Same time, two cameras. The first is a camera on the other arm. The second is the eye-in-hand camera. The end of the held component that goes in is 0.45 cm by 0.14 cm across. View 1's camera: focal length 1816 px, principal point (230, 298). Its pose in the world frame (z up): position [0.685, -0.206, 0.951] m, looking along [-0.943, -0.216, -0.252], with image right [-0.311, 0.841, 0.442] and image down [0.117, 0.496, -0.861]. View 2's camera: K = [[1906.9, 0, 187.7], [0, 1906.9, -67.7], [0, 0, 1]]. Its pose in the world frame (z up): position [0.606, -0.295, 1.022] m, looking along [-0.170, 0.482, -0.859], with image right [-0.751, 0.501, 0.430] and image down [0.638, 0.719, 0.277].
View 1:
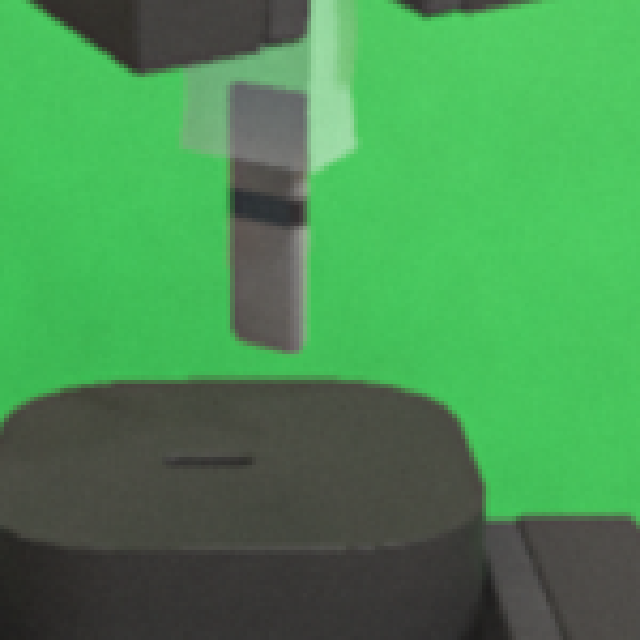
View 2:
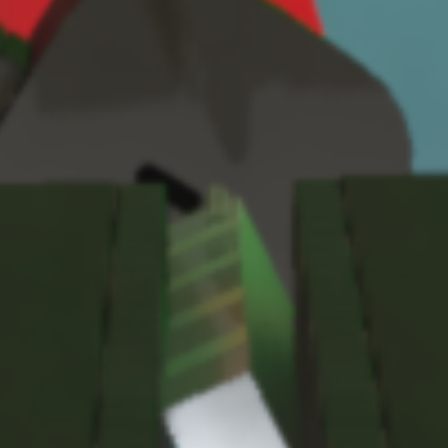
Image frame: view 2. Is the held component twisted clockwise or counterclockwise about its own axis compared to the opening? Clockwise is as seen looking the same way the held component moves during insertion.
Clockwise

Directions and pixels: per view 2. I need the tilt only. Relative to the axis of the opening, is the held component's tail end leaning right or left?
Left

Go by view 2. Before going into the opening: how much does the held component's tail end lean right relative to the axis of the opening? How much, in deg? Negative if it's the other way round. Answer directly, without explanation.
-4

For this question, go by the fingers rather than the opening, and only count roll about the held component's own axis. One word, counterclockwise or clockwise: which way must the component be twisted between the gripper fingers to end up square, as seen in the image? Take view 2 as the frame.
clockwise

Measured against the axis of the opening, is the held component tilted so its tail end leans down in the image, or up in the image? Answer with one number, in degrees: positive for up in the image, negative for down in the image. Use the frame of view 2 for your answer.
-6

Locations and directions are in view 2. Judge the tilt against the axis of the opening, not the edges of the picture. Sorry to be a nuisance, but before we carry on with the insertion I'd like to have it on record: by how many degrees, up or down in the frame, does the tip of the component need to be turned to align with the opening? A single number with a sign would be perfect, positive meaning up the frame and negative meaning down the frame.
-6°
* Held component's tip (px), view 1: (268, 343)
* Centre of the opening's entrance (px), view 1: (208, 460)
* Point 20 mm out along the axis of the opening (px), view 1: (205, 82)
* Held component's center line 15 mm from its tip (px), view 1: (268, 66)
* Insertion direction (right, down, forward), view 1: [0.00, 0.96, 0.27]
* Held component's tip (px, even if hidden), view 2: (227, 214)
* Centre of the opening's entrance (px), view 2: (168, 188)
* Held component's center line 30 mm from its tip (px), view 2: (236, 397)
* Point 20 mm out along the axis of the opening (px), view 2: (187, 251)
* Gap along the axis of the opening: 6.0 mm
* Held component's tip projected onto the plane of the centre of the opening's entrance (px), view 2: (219, 197)
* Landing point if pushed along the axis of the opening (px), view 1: (268, 451)

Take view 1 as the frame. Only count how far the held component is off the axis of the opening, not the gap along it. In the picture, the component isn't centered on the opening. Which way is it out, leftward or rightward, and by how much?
Rightward, 3.2 mm

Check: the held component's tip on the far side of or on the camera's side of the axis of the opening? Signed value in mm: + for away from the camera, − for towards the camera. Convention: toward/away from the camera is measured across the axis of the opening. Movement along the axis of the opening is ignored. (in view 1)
1.3
